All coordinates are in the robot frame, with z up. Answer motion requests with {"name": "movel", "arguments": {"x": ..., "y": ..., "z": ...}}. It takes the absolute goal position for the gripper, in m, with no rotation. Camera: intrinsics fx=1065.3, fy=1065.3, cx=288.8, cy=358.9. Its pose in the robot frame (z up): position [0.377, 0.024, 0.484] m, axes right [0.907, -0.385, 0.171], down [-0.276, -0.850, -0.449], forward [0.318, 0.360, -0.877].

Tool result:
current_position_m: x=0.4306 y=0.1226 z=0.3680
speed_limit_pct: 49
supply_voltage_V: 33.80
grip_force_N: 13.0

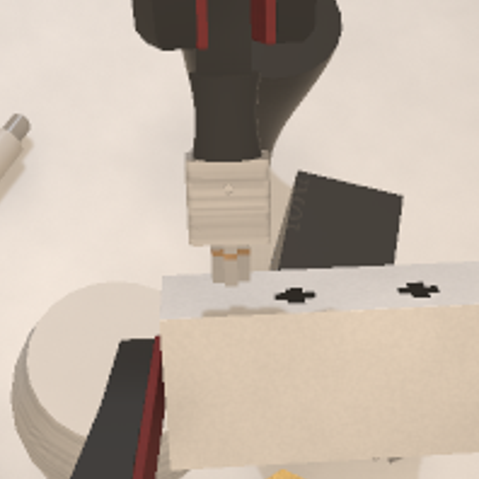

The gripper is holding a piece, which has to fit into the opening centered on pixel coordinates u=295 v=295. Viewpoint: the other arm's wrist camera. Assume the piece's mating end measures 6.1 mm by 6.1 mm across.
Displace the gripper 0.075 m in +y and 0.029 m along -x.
{"name": "movel", "arguments": {"x": 0.4016, "y": 0.1976, "z": 0.3680}}
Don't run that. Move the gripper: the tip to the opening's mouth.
{"name": "movel", "arguments": {"x": 0.4417, "y": 0.1196, "z": 0.3623}}
